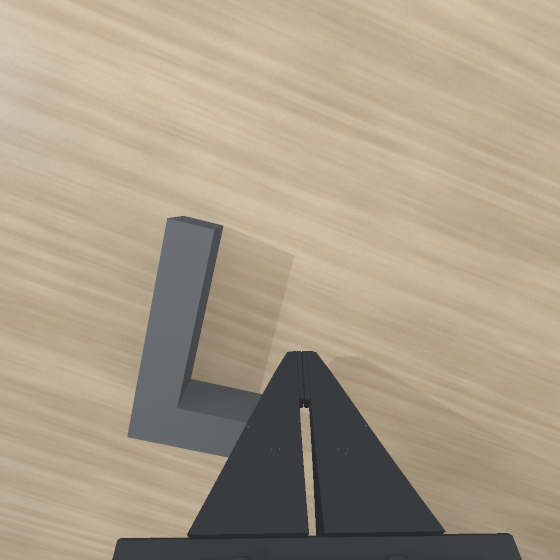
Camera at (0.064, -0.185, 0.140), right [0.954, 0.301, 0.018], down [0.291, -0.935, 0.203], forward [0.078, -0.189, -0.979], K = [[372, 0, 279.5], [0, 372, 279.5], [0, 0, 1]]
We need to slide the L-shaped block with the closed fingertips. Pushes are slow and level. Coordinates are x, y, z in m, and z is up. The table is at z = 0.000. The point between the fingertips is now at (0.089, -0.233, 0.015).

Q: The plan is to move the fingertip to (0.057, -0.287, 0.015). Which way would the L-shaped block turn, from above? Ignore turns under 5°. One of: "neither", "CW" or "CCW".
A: CW
